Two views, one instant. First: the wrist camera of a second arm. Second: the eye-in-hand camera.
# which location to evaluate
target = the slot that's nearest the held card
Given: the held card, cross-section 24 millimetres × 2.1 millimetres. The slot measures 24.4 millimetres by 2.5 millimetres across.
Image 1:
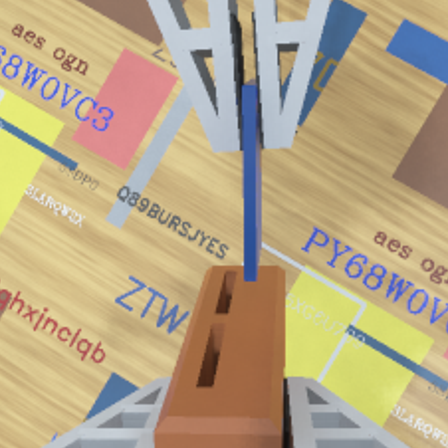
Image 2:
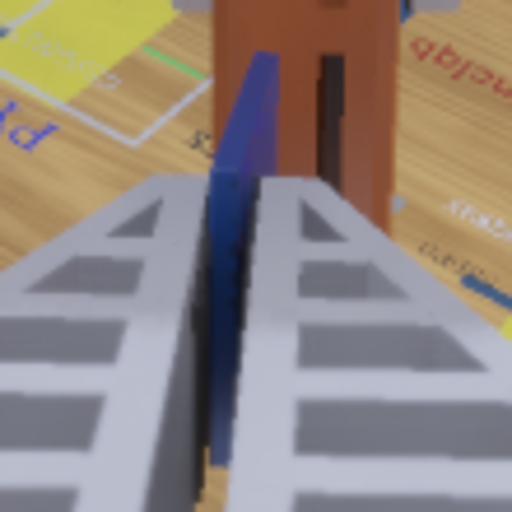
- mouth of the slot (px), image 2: (328, 180)

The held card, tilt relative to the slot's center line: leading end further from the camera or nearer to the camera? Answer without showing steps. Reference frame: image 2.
nearer

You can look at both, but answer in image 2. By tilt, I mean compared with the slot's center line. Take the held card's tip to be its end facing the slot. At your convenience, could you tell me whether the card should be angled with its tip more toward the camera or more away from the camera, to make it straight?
Away
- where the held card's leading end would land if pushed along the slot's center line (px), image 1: (253, 294)
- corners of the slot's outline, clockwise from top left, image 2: (318, 53), (344, 54), (338, 302), (312, 301)
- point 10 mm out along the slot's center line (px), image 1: (225, 240)

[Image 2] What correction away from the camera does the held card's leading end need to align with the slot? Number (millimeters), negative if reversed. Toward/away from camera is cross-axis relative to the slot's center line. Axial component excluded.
0.5
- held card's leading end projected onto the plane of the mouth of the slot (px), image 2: (272, 160)

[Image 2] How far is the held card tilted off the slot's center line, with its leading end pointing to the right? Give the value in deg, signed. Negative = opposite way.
-0.5
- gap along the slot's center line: 6.2 mm
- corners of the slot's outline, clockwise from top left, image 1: (225, 270), (237, 271), (228, 314), (214, 314)
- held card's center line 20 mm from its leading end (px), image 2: (241, 263)
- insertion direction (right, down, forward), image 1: [0.00, 0.91, 0.41]
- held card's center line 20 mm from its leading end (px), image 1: (252, 153)
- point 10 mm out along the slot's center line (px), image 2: (321, 214)
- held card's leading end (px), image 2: (265, 179)
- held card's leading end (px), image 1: (253, 263)
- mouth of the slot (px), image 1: (226, 291)
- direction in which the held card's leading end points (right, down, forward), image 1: [0.00, 0.93, 0.38]

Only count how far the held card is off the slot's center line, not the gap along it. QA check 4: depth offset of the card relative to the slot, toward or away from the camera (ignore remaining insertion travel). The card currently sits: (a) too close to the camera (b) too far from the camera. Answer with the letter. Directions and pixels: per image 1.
a

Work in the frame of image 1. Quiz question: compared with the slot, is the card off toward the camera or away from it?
Toward it
